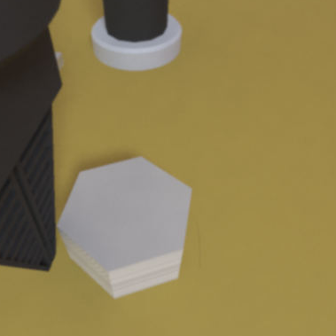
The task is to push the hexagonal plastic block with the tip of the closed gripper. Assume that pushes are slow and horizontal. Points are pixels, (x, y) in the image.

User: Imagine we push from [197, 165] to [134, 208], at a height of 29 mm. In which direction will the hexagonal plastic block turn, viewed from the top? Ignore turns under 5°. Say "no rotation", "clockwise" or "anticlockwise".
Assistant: no rotation
